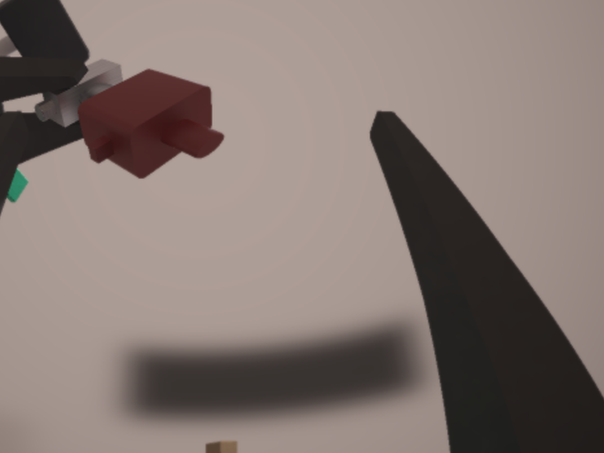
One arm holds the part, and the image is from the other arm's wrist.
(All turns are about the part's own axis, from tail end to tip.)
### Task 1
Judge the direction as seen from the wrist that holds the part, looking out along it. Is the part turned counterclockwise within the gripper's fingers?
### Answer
Yes
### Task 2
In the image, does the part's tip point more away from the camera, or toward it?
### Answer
Toward
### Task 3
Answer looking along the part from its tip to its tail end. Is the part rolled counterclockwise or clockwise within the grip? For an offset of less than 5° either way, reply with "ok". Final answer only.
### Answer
Clockwise
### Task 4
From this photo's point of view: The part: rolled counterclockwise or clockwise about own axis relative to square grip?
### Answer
Clockwise
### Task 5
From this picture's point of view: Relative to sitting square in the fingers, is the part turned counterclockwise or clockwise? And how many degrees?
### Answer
Clockwise, 17°
